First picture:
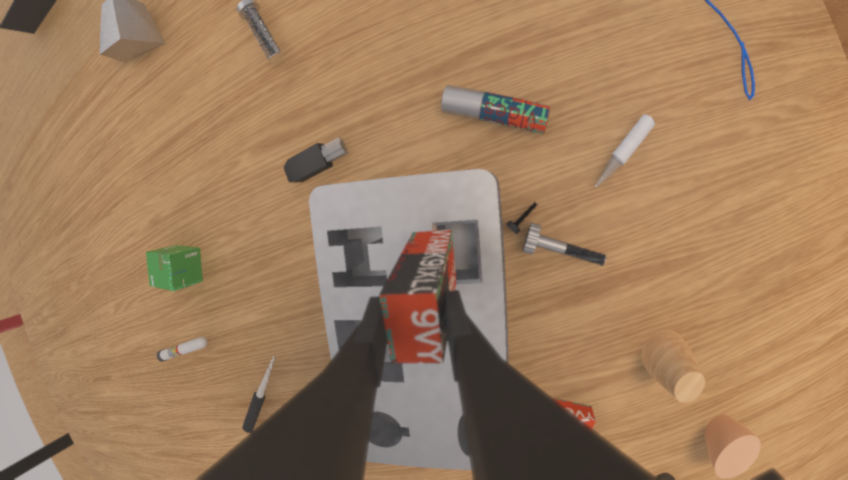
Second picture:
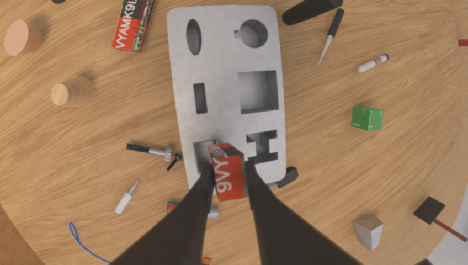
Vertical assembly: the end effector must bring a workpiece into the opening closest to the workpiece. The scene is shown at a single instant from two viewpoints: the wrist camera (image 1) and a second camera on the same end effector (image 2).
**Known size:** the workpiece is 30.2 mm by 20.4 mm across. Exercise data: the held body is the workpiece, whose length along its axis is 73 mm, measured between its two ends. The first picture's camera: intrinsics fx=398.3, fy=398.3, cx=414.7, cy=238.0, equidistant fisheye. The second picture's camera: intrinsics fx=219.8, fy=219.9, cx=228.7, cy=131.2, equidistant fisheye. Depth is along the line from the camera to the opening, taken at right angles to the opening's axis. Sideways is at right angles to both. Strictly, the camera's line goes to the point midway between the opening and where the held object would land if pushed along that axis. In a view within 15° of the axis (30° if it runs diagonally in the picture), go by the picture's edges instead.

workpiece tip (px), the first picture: (434, 257)
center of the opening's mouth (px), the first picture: (457, 253)
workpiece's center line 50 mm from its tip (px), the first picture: (421, 301)
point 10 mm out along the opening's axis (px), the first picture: (454, 256)
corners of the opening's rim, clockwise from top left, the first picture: (435, 225), (474, 223), (478, 280), (440, 281)
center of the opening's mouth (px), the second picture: (207, 157)
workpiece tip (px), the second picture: (219, 159)
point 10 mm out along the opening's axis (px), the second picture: (209, 160)
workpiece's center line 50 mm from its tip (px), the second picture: (226, 170)
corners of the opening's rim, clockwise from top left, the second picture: (194, 144), (216, 140), (219, 169), (199, 172)
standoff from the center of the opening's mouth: 1.09 cm
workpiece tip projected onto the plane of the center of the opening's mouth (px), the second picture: (217, 155)
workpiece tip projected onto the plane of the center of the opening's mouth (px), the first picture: (438, 254)
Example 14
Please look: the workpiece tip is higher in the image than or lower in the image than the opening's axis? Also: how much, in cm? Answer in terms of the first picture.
lower, 0.11 cm
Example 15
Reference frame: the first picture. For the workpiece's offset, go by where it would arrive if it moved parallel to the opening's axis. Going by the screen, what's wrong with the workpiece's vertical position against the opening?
It's low
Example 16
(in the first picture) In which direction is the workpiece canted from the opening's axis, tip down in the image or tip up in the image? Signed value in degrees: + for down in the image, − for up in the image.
-10
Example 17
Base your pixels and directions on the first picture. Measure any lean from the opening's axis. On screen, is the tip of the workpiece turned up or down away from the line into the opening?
up
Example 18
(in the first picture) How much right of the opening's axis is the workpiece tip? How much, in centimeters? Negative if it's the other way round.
-1.04
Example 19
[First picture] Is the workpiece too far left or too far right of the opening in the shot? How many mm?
Left, 10.4 mm
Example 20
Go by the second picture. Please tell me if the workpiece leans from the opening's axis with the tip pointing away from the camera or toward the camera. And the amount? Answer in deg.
away, 11°
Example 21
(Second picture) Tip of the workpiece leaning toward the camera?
No
